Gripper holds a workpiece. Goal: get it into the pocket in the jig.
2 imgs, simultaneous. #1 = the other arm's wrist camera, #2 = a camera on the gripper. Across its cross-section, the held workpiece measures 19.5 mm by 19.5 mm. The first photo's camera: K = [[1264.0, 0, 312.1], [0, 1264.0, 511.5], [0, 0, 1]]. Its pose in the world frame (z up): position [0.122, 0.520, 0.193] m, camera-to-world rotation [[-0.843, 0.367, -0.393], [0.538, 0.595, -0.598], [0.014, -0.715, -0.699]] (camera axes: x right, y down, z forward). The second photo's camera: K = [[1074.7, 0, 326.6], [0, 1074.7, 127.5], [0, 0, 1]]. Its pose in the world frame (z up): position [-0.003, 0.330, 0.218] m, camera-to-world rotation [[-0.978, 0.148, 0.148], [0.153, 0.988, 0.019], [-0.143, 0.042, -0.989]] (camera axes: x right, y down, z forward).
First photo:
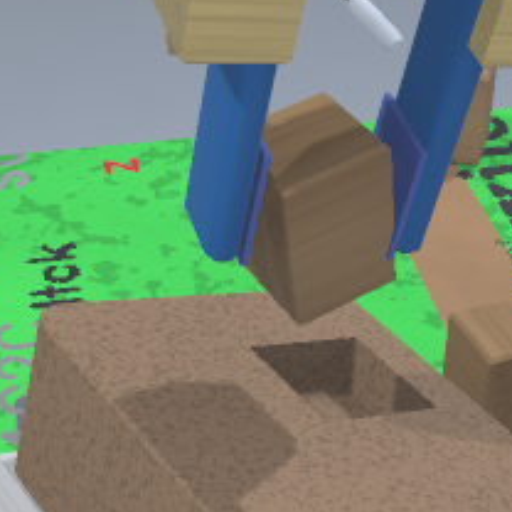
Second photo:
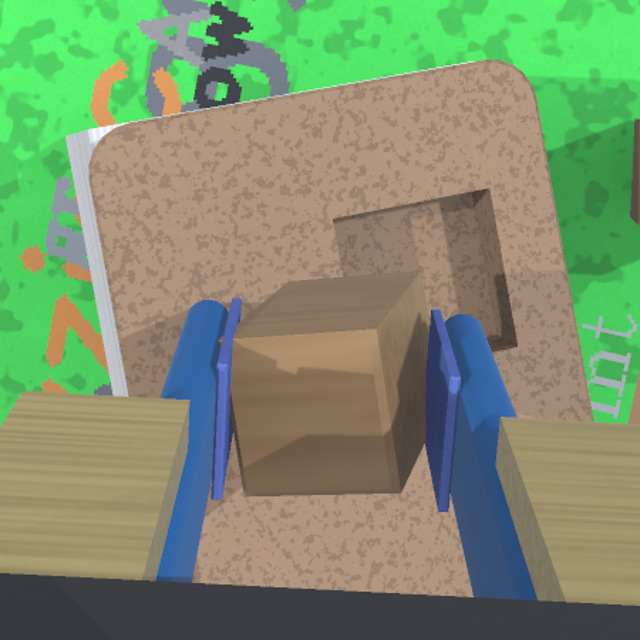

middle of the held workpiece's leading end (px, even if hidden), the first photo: (318, 275)
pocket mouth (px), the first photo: (343, 377)
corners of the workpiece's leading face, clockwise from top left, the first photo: (249, 269), (334, 229), (388, 282), (302, 325)
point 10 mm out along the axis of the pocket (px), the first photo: (357, 332)
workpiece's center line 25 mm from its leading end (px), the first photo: (307, 156)
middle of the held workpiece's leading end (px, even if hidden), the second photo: (365, 341)
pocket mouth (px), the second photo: (426, 283)
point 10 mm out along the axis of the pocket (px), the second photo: (442, 292)
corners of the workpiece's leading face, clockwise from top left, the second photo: (296, 285), (417, 275), (435, 398), (315, 404)
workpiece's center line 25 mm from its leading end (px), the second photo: (314, 406)
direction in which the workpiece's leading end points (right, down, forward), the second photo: [0.28, -0.12, 0.95]
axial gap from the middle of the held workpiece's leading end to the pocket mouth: 23.6 mm
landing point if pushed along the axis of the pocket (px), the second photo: (338, 314)
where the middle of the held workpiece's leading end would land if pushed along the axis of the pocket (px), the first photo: (285, 390)
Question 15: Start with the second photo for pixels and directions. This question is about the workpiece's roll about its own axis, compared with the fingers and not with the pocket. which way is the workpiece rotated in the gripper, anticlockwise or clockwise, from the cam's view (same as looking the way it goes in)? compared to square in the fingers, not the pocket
anticlockwise
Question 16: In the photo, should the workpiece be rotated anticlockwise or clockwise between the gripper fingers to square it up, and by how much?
It should be rotated 12.7° clockwise between the fingers.
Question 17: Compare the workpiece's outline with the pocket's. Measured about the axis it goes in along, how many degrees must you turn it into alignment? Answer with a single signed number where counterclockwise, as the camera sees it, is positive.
+1.8 degrees
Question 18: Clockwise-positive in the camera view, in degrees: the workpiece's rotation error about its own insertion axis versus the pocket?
1.8°
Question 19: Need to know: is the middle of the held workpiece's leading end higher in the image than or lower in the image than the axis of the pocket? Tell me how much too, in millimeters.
lower, 4.8 mm
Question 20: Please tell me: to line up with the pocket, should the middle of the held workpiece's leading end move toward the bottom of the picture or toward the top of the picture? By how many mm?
up, 4.8 mm
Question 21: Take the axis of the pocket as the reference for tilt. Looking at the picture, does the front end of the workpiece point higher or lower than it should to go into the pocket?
higher
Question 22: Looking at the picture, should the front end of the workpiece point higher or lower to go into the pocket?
lower
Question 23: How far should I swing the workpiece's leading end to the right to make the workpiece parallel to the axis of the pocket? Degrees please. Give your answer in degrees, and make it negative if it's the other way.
-24.7
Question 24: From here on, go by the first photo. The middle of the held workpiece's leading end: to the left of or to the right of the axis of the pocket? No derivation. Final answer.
left
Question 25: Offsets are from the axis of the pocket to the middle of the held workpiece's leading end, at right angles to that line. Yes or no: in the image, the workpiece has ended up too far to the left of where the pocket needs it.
Yes
